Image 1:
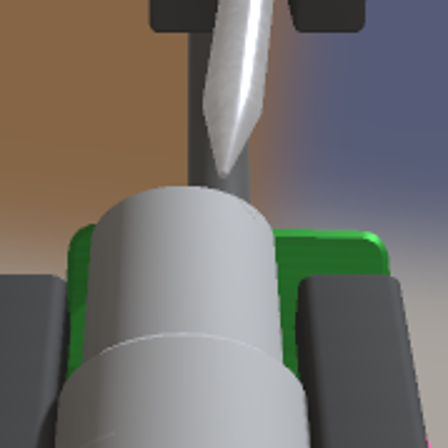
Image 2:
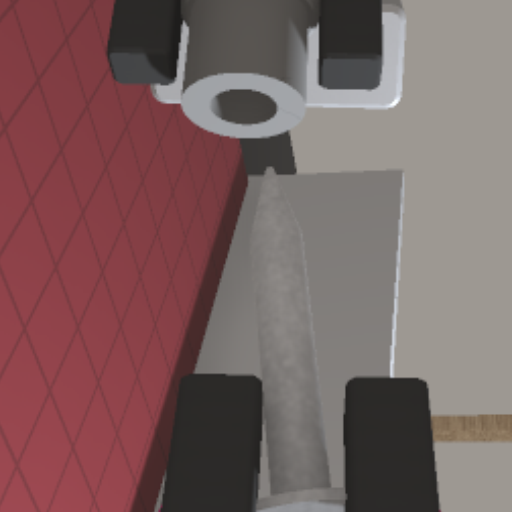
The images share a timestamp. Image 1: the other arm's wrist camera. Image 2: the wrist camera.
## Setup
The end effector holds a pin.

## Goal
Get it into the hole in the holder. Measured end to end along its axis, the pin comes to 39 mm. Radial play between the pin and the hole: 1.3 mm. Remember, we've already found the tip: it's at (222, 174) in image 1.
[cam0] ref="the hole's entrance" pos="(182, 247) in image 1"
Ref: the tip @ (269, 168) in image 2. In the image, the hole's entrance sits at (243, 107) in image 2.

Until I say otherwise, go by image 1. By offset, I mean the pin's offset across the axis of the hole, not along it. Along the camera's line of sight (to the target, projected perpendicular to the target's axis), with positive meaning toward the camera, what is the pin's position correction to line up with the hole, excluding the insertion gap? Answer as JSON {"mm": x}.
{"mm": 2}
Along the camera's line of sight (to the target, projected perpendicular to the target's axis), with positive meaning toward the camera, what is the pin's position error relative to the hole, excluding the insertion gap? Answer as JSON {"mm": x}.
{"mm": -2}
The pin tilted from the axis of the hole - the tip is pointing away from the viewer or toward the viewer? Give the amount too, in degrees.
1.0° toward
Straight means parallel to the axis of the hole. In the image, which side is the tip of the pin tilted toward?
Left
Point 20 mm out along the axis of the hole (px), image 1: (182, 81)
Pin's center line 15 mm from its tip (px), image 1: (237, 65)
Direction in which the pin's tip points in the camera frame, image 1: [-0.13, 0.58, -0.81]
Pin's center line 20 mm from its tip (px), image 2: (285, 330)
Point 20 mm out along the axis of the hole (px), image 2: (233, 254)
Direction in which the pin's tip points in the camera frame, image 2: [-0.12, -0.83, 0.55]
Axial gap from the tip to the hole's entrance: 10 mm
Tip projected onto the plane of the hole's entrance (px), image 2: (273, 99)
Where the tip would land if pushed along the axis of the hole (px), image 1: (226, 262)
